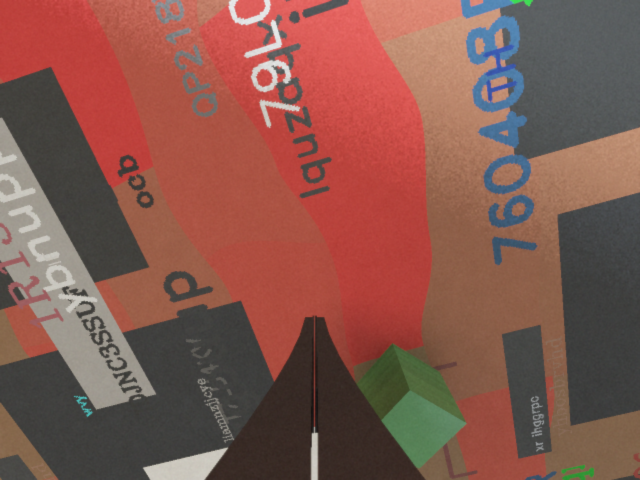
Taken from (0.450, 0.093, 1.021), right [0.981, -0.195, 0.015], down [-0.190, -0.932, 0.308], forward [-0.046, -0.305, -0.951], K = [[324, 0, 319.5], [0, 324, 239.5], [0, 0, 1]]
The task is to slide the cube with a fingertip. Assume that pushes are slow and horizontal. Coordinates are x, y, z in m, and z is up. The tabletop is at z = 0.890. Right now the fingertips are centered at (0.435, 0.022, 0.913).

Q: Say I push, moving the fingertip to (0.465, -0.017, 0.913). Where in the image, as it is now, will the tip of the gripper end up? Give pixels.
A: (404, 400)

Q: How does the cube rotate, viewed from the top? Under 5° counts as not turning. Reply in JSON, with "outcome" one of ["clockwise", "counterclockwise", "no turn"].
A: {"outcome": "clockwise"}
